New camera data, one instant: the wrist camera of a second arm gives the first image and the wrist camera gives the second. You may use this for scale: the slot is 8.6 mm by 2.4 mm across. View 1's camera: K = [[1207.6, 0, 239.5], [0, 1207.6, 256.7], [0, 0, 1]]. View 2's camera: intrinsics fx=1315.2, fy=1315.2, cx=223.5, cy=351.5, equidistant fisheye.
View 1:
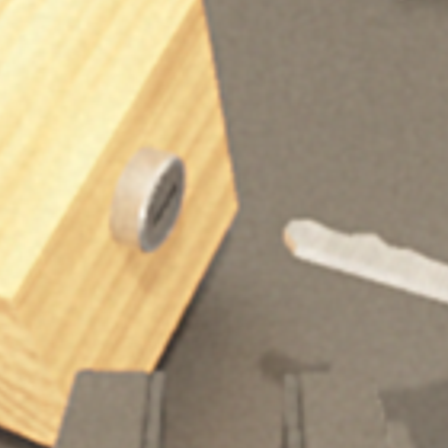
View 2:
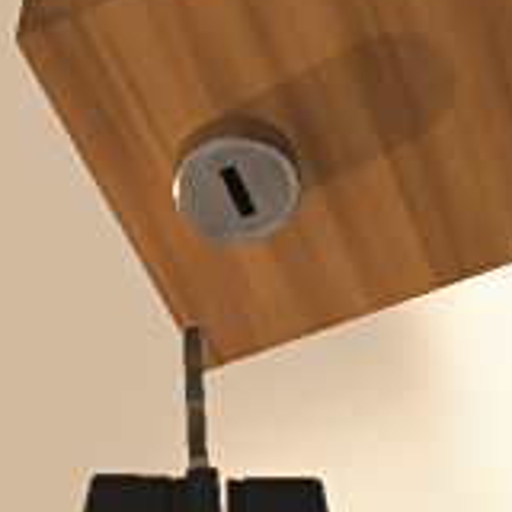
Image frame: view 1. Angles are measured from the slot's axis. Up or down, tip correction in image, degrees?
Up 2°

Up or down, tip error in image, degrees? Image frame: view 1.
Down 2°

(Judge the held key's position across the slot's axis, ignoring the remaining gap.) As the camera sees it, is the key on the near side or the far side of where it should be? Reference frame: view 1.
the near side

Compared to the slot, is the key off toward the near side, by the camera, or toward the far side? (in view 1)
Toward the near side, 8.5 mm.

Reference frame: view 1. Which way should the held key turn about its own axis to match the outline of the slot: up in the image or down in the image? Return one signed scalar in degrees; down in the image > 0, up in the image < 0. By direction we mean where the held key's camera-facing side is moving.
24

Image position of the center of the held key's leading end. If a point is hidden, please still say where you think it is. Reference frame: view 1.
(287, 230)

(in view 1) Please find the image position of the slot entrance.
(165, 205)

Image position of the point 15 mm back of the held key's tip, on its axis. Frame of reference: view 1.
(378, 257)

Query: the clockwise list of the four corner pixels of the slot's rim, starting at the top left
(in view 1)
(175, 182), (177, 189), (154, 229), (152, 221)

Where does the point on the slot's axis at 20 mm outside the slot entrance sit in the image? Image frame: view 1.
(272, 242)

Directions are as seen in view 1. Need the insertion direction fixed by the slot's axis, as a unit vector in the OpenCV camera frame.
[-0.91, -0.32, 0.28]

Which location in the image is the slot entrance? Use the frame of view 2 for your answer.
(238, 191)

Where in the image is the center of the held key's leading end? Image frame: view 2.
(190, 330)

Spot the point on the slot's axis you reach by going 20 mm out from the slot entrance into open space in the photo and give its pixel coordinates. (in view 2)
(248, 278)

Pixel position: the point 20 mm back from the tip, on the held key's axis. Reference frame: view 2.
(196, 434)

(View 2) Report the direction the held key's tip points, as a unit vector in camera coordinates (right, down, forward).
[-0.05, -0.60, 0.80]

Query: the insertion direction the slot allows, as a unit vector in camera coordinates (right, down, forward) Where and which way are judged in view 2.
[-0.05, -0.64, 0.77]

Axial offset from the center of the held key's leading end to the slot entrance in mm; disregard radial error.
24.0 mm

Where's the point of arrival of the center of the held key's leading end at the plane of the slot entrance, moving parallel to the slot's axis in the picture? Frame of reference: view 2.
(185, 223)

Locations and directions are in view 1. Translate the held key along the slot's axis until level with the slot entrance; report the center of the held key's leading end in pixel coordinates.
(152, 184)
